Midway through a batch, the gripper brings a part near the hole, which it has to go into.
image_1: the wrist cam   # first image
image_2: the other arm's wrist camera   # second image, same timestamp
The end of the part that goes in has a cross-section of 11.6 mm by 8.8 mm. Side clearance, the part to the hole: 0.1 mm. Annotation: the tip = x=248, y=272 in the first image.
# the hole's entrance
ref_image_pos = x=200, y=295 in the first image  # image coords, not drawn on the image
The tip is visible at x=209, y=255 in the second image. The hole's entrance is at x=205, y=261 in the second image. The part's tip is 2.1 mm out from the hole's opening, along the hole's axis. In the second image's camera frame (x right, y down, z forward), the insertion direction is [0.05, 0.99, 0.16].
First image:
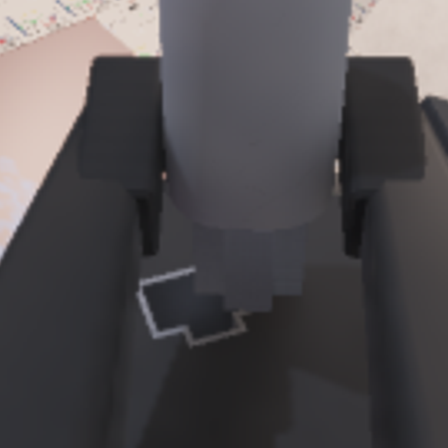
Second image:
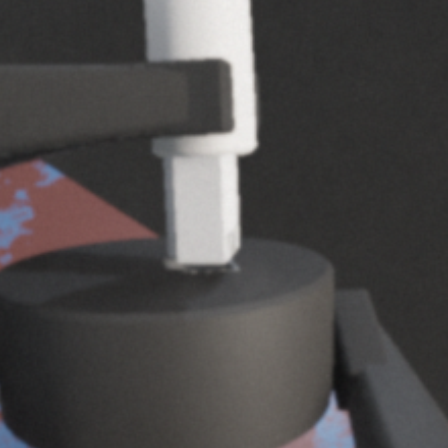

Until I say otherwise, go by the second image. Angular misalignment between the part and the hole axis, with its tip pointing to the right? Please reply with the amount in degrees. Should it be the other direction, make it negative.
0
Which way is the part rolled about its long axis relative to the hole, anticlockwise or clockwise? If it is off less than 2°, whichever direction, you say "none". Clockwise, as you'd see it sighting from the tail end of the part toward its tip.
clockwise
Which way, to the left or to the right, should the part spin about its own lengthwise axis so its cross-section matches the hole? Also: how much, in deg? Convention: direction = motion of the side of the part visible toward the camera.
20° right
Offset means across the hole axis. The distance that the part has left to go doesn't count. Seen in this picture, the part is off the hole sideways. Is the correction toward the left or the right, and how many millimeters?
Toward the left, 0.7 mm
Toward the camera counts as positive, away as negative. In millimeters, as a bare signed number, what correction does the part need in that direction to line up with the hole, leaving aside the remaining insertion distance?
-5.5
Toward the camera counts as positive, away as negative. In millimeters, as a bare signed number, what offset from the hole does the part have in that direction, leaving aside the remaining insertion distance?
5.5
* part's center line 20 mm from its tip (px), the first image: x=251, y=147
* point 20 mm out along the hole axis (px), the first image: x=197, y=174
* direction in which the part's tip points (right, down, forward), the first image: [0.01, 0.81, 0.58]
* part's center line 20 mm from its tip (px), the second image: x=203, y=117
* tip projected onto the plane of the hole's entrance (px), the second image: x=210, y=269
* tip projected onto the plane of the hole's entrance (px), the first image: x=247, y=283
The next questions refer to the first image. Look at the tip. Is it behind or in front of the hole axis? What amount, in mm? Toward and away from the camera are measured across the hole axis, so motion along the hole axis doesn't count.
1.7 mm behind
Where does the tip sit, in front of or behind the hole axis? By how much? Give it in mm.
1.7 mm behind
